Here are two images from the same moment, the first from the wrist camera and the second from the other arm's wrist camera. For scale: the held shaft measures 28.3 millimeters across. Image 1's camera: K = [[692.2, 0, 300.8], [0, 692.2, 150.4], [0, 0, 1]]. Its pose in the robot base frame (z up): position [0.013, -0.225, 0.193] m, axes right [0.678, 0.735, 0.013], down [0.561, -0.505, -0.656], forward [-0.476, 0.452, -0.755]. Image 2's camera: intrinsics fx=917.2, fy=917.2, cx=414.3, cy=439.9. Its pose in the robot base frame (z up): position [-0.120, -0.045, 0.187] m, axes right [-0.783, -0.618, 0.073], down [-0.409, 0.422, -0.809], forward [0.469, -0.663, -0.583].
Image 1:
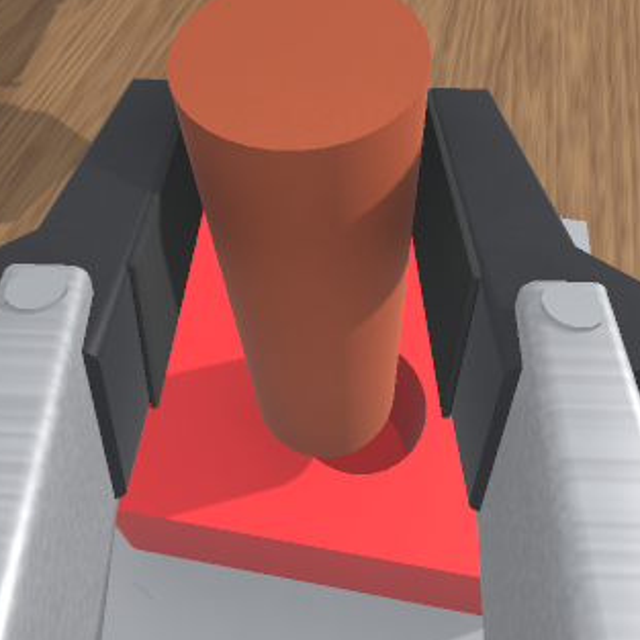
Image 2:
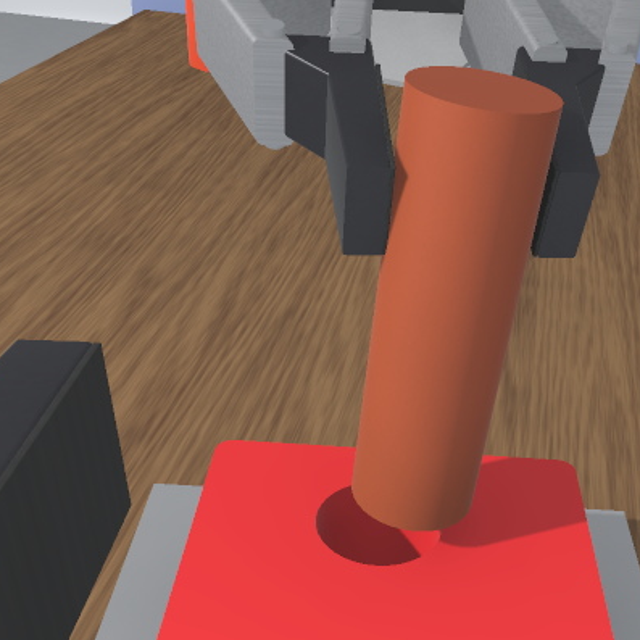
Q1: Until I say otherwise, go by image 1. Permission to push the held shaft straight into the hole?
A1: Not yet. Tilt the held shaft's upper end 4° right, pivoting on its tip. Shift the held shaft 7.2 mm right and 1.5 mm away from the camera. Then push it straight in.

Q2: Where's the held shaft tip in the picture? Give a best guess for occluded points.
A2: [324, 386]

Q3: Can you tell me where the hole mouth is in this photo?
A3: [357, 401]

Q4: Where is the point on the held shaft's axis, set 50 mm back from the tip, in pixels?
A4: [314, 256]

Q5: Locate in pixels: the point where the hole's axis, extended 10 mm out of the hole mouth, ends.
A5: [360, 382]

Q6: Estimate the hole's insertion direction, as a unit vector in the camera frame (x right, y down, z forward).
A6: [-0.01, 0.66, 0.75]

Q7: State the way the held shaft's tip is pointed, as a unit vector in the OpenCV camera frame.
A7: [0.06, 0.65, 0.76]

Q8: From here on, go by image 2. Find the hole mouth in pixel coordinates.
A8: [379, 521]

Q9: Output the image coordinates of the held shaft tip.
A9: [412, 491]

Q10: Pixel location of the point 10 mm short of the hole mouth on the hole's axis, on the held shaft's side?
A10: [381, 488]

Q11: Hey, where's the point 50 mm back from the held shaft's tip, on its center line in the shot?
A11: [446, 297]

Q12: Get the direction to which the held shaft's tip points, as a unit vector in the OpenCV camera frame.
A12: [-0.14, 0.81, 0.57]

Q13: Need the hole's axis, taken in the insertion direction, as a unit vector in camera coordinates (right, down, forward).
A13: [-0.07, 0.81, 0.58]

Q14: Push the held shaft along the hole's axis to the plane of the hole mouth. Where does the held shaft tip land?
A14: [409, 519]

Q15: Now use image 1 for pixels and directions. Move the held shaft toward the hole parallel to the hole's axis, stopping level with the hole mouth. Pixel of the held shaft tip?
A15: [323, 402]
